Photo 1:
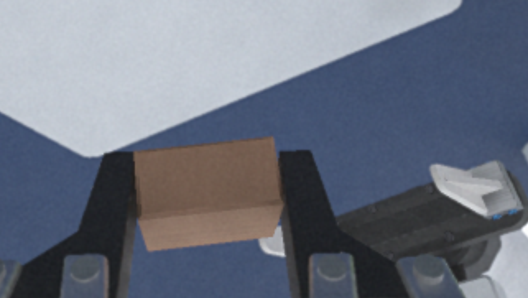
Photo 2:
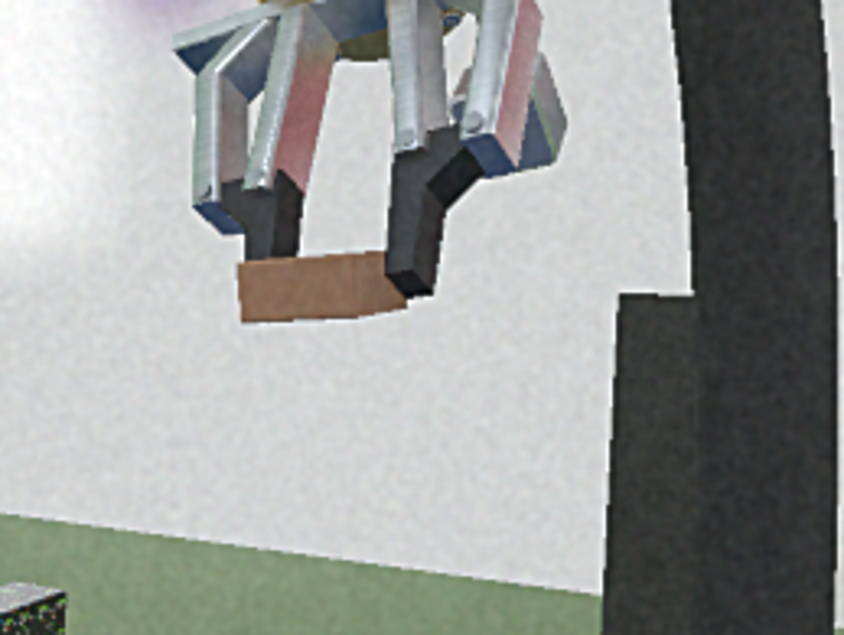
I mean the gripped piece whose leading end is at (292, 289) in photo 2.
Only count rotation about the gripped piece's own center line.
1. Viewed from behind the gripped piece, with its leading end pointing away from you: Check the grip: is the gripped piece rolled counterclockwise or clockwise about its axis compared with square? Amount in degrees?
6° counterclockwise
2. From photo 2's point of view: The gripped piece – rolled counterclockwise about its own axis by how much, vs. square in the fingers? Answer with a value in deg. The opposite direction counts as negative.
-6
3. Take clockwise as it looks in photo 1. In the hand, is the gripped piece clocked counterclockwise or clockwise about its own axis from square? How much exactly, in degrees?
6° counterclockwise
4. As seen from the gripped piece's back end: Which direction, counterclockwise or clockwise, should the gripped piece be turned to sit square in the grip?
Clockwise
